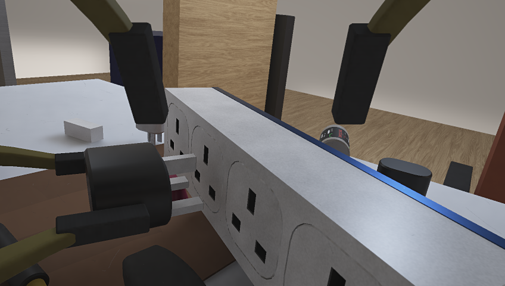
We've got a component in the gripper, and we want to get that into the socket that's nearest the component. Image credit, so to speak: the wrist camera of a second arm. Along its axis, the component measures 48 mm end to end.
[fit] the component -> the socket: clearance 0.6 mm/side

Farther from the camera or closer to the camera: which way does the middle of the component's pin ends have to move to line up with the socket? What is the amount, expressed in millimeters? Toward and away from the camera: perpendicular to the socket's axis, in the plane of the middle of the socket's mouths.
Farther, 9.2 mm
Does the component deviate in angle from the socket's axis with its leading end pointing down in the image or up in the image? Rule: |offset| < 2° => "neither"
neither
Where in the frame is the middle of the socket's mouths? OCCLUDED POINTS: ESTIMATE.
(205, 168)
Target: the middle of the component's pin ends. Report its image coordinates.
(194, 175)
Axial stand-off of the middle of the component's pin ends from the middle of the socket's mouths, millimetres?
9.4 mm
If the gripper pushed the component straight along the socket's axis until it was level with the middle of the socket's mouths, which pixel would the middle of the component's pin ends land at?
(212, 173)
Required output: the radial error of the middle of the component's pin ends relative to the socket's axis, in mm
9.7 mm
